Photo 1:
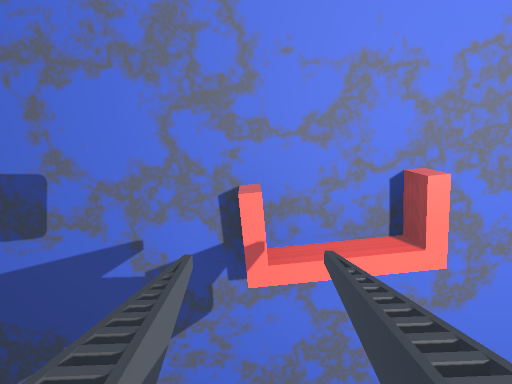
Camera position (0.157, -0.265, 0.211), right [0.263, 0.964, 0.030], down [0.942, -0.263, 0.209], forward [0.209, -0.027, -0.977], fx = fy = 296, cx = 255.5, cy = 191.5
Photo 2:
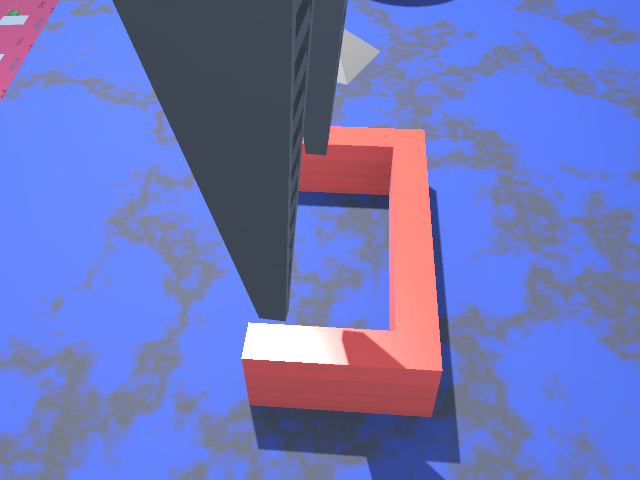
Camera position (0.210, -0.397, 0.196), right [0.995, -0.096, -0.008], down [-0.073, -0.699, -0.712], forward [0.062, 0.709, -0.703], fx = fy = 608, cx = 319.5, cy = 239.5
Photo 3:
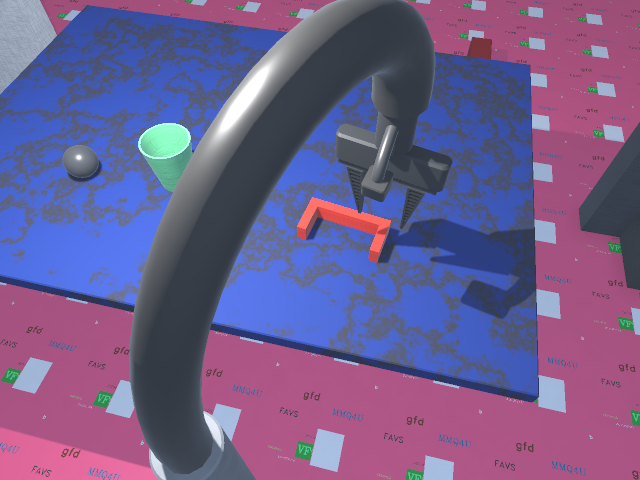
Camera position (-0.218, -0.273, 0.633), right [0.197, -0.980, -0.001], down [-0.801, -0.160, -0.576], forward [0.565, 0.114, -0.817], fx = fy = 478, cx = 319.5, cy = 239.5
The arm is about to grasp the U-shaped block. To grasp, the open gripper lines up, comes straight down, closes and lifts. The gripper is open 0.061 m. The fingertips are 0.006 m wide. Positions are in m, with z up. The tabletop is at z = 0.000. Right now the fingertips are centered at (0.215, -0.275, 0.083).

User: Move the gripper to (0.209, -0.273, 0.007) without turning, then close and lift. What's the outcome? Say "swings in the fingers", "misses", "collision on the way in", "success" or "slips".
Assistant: success

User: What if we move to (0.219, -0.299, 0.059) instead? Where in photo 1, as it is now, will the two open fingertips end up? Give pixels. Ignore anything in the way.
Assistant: (161, 258) and (273, 255)

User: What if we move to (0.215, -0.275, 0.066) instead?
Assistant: (198, 246) and (315, 242)

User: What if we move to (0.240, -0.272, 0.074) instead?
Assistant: (216, 295) and (335, 291)

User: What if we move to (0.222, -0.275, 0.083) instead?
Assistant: (197, 275) and (327, 271)

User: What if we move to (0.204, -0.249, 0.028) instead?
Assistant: (241, 196) and (337, 194)

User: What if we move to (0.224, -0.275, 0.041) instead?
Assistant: (209, 243) and (309, 240)

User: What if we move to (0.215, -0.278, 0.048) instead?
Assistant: (198, 235) and (303, 232)
